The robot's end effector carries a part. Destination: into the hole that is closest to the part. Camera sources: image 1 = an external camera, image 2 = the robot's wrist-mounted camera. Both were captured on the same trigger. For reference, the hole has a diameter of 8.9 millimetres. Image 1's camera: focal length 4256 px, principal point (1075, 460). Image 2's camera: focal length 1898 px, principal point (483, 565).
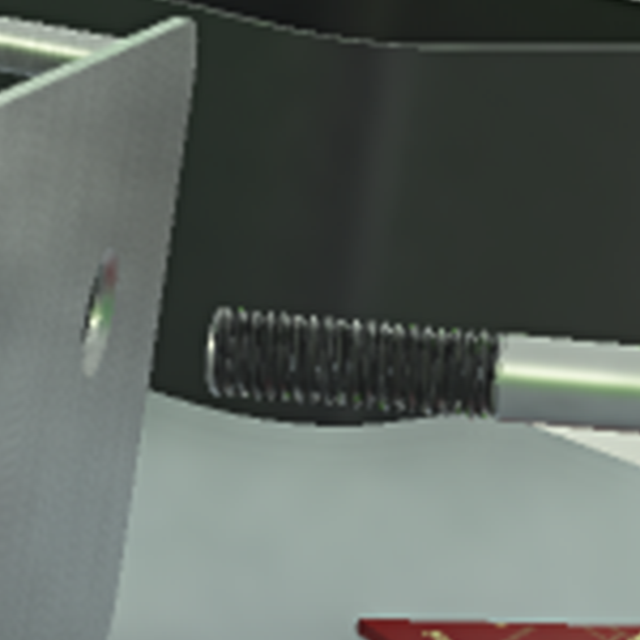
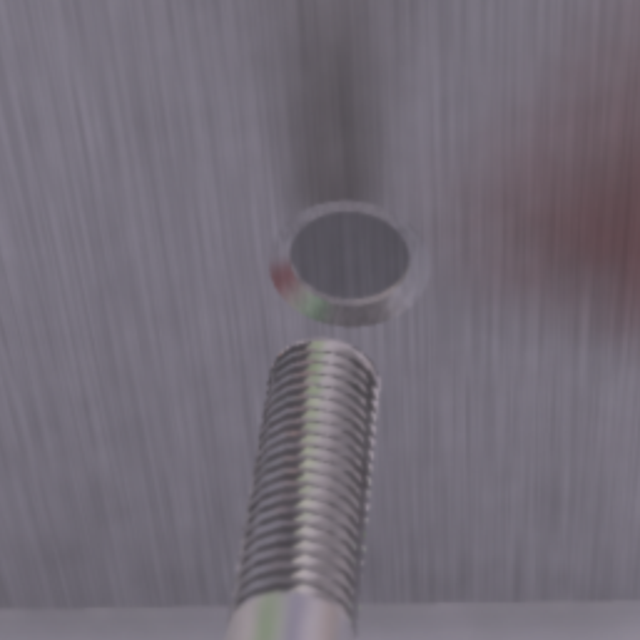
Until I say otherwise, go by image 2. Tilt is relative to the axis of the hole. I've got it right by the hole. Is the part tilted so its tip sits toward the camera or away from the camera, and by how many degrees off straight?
Tip away from the camera, 5.3°

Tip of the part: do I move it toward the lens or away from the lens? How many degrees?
Toward the lens, 5.3°

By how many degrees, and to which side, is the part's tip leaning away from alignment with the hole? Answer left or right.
2.7 degrees, right

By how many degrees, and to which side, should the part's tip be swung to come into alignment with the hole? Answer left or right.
2.7 degrees, left

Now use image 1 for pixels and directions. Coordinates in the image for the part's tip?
(216, 351)

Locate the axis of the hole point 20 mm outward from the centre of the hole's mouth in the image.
(322, 352)

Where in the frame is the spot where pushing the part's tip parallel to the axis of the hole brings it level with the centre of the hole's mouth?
(94, 329)

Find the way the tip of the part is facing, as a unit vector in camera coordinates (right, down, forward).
[-1.00, -0.09, 0.01]

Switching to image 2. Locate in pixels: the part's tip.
(324, 380)

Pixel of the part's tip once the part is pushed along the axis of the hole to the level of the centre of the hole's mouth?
(329, 279)

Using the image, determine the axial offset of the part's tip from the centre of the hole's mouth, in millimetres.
11.0 mm

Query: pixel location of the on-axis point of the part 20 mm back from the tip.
(299, 574)

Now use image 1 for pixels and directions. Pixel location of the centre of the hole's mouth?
(99, 312)

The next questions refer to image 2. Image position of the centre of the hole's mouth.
(349, 266)

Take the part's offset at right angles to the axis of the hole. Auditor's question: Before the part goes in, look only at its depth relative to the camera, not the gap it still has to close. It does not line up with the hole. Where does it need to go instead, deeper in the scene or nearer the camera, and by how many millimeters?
Nearer the camera, 1.4 mm

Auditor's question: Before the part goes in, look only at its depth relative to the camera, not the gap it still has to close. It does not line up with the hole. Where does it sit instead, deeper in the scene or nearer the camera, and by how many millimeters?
Deeper in the scene, 1.4 mm

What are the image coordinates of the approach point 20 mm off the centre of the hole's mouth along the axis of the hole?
(341, 458)

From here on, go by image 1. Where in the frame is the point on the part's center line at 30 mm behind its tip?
(551, 382)

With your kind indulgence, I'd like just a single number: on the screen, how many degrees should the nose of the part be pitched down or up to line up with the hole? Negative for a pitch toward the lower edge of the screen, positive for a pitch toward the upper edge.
+5.0°
